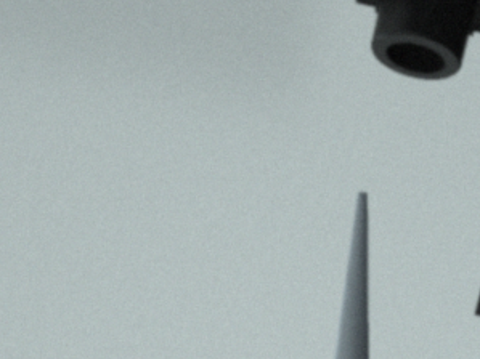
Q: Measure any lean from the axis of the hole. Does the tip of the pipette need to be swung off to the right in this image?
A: Yes.
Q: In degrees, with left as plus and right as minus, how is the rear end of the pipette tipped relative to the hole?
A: -10°
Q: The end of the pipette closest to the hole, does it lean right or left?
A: It leans left.
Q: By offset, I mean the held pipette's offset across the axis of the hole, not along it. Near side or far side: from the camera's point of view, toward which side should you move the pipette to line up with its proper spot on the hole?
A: Far side
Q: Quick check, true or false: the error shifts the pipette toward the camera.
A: True
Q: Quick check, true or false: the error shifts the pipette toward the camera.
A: True
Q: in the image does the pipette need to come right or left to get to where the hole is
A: right
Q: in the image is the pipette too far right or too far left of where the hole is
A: too far left
